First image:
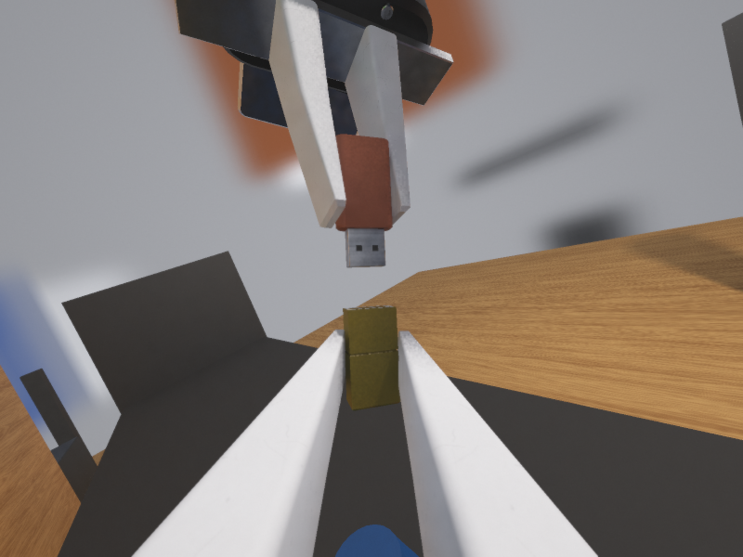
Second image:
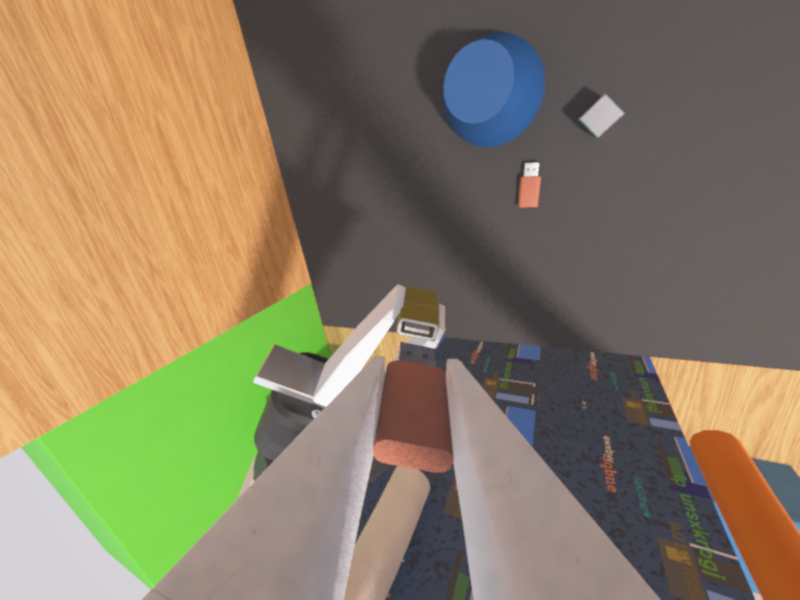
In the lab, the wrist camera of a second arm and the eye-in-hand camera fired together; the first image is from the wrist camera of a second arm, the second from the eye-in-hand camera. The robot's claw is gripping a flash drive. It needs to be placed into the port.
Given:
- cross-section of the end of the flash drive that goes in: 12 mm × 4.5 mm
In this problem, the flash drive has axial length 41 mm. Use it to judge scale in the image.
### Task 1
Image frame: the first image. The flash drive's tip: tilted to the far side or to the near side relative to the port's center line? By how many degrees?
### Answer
0°

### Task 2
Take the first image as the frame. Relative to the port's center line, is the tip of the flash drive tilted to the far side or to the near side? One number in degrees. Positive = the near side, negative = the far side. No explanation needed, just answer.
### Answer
0

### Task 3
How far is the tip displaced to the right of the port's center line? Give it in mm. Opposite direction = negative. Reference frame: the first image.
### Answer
-0.3

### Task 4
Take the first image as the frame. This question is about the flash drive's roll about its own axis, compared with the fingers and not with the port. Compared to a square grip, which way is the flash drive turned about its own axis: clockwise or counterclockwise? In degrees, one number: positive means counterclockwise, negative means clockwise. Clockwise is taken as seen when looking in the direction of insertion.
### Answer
-10

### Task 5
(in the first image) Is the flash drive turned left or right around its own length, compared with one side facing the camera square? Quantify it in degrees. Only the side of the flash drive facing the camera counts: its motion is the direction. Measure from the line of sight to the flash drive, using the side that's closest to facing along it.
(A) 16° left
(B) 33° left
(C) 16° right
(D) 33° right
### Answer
C

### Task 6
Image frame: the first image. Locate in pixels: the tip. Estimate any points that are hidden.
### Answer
(366, 266)

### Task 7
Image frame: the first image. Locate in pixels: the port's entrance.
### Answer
(369, 307)

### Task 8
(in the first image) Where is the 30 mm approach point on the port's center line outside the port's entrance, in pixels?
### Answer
(364, 214)

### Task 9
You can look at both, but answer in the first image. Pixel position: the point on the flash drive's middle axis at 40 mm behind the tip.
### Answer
(360, 143)

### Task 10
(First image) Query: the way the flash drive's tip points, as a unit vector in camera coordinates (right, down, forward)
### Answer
[0.04, 1.00, -0.04]

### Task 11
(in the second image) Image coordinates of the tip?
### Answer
(416, 349)

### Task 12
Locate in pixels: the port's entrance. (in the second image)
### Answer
(417, 329)

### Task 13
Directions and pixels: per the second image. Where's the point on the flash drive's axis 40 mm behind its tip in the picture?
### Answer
(413, 454)

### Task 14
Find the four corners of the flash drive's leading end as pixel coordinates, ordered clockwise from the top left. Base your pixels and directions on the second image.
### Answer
(400, 341), (434, 347), (431, 358), (397, 351)

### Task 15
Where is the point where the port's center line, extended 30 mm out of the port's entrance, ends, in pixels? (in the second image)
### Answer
(416, 384)

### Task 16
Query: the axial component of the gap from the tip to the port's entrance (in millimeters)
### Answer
13.0 mm

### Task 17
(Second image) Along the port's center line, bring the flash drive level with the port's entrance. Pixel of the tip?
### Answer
(416, 329)

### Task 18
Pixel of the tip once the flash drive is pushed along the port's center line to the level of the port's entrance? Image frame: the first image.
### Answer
(367, 307)

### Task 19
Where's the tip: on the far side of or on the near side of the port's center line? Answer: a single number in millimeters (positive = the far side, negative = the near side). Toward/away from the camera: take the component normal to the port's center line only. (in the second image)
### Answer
-0.1
